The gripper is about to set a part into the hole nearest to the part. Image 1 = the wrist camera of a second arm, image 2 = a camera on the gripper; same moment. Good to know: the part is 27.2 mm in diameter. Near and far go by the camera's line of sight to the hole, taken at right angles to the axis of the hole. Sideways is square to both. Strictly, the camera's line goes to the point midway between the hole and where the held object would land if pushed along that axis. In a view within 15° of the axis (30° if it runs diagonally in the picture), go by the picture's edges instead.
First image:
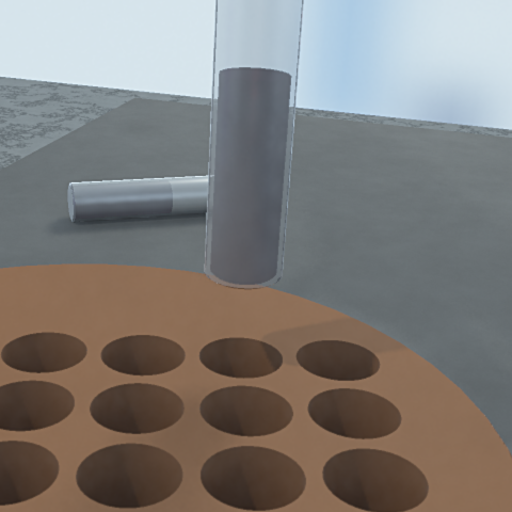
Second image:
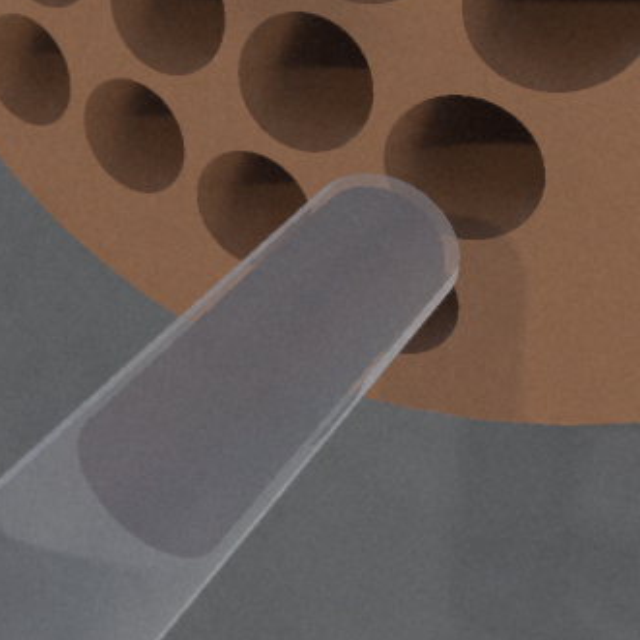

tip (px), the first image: [243, 274]
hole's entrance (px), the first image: [241, 357]
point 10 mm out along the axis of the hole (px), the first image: [242, 332]
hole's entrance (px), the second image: [460, 169]
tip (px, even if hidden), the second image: [381, 242]
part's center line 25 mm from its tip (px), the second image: [311, 316]
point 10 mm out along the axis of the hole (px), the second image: [438, 192]
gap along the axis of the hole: 32.8 mm
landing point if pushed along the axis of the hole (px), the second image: [458, 163]
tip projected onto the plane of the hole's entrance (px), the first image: [238, 358]
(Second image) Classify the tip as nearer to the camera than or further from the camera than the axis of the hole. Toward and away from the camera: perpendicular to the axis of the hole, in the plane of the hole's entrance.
nearer
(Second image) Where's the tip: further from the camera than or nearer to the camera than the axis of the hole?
nearer
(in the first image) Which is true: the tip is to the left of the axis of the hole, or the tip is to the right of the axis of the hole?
left
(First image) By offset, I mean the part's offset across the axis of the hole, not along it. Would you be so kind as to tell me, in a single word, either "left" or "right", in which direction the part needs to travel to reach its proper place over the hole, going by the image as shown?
right
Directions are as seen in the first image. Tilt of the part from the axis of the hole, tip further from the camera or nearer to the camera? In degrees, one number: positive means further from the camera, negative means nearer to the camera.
0
